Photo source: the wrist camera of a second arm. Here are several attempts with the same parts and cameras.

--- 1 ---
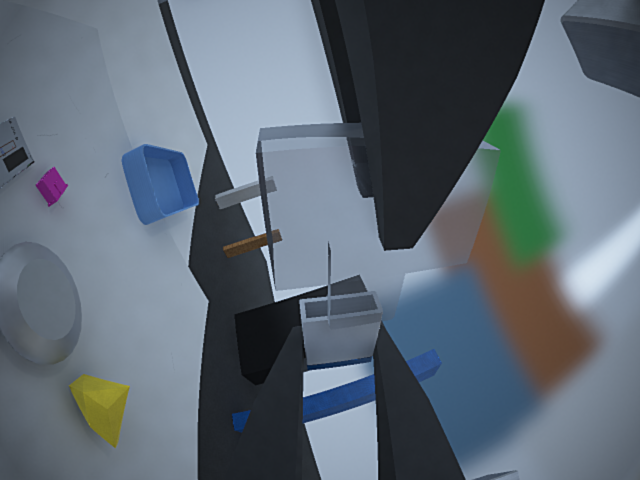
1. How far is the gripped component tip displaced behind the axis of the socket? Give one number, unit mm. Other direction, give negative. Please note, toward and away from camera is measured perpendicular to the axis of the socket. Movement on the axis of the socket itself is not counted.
-4.5
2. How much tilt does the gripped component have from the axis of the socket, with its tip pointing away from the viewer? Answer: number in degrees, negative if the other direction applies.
-0.2
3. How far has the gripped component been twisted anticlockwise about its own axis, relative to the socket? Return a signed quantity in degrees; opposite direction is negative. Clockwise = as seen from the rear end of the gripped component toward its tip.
2.1
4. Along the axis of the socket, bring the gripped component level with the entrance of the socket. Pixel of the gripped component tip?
(360, 320)
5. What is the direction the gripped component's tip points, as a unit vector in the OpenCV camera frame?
[0.01, 0.81, 0.59]

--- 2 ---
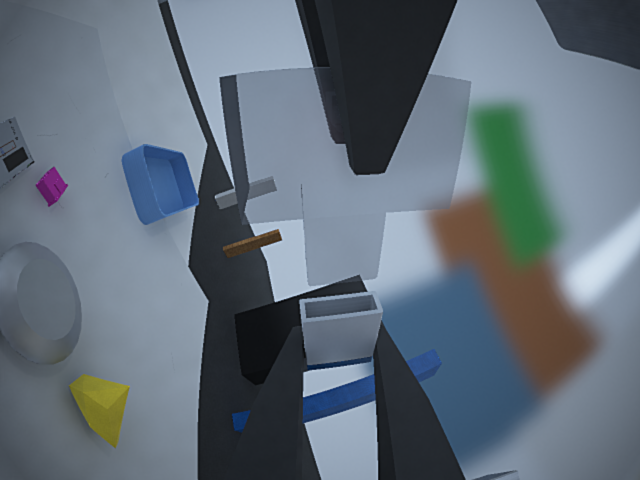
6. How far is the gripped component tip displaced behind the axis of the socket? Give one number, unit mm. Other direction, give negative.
0.0
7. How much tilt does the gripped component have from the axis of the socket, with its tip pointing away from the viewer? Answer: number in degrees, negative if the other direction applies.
0.0
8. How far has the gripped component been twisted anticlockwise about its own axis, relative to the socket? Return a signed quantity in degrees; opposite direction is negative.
0.0
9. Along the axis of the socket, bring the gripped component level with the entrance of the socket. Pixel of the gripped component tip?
(340, 306)
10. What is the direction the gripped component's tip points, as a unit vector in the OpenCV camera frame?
[0.02, 0.81, 0.59]

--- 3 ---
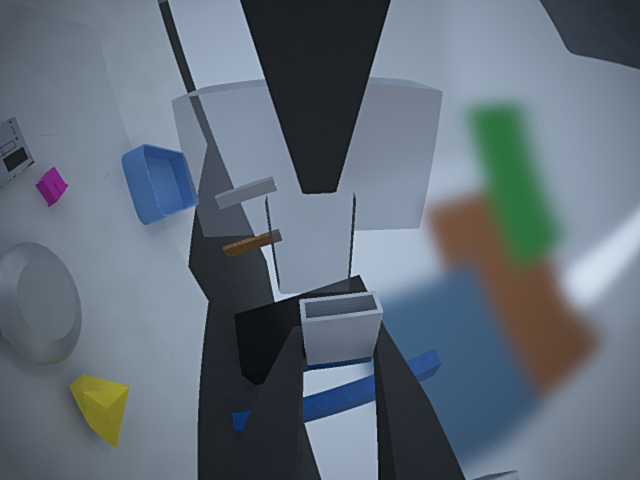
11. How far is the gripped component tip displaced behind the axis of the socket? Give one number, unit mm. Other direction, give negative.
-1.5
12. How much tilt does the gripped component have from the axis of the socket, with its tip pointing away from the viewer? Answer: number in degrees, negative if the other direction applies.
1.7
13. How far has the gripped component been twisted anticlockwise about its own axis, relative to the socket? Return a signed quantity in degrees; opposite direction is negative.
-4.5
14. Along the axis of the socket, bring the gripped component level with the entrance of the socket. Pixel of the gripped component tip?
(315, 310)
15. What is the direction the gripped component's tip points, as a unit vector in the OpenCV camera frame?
[0.01, 0.79, 0.61]

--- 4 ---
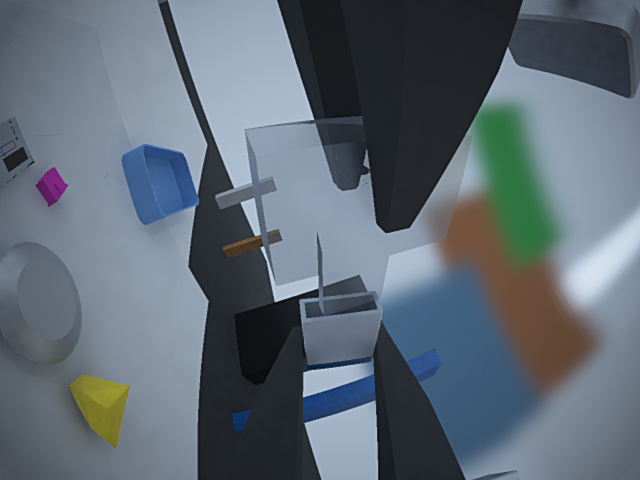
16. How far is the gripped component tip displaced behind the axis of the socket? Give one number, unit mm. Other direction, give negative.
1.0
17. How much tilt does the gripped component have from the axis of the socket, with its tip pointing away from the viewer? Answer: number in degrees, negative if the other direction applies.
2.5
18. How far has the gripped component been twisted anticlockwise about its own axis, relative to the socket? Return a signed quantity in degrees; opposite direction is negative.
12.4
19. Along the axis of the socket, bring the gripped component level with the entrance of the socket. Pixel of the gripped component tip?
(350, 304)
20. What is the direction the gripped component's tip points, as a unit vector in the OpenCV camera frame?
[0.01, 0.78, 0.62]
